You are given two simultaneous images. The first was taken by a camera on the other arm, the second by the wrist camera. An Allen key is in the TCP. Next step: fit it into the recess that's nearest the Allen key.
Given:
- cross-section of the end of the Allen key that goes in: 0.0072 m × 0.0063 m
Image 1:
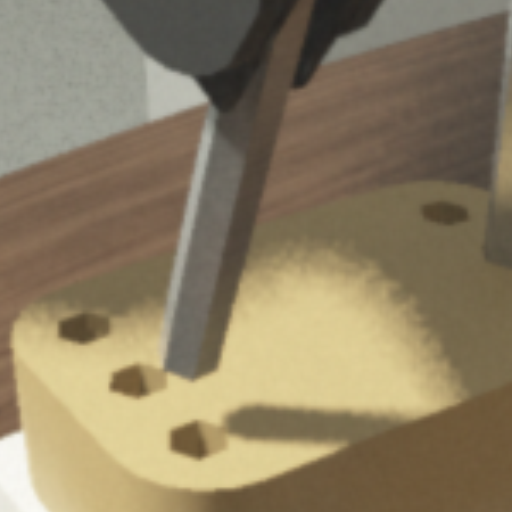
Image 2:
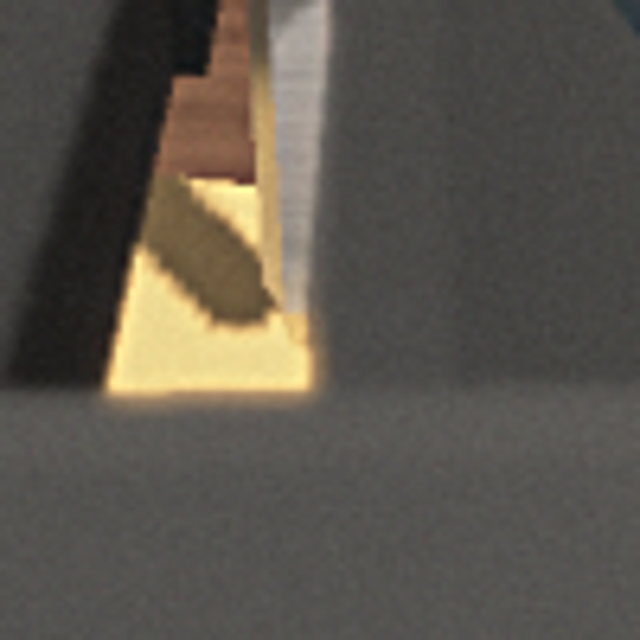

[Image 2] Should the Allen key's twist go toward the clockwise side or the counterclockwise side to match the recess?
clockwise

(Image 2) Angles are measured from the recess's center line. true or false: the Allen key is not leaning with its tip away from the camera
true

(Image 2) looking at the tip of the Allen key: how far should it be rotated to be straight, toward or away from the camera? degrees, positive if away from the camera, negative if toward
+15°

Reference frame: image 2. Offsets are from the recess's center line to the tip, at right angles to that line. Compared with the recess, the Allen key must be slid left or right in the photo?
Right

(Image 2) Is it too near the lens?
Yes

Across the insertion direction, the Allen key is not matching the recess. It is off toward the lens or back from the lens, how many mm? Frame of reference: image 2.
Toward the lens, 2.6 mm.

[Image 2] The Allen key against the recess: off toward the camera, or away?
toward the camera
